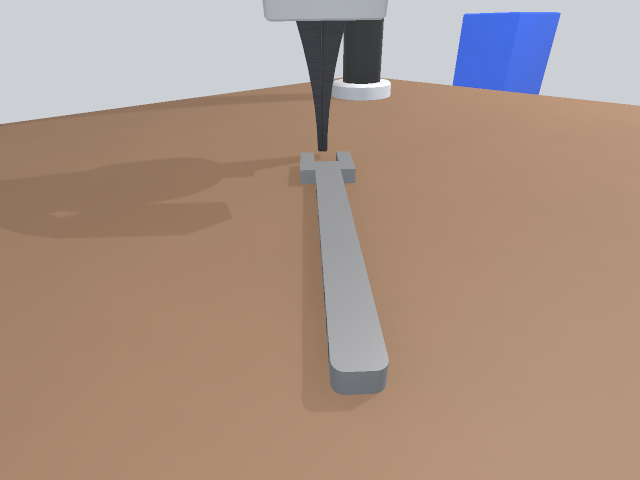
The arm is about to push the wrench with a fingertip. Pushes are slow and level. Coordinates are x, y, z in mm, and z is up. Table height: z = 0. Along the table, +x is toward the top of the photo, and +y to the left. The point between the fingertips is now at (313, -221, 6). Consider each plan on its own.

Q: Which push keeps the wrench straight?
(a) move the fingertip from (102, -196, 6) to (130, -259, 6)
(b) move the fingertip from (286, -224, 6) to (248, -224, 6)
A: (b)

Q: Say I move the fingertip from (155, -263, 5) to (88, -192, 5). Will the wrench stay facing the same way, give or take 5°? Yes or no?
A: No

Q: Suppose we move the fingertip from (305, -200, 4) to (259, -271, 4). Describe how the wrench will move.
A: It slides, and turns clockwise by about 25° (seen from above).

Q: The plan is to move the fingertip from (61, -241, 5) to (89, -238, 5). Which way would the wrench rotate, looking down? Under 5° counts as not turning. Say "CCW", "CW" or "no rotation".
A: no rotation

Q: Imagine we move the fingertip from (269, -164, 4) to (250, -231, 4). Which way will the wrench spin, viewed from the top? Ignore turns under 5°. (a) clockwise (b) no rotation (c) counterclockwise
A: a

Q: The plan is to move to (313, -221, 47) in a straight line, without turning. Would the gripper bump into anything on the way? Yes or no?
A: No
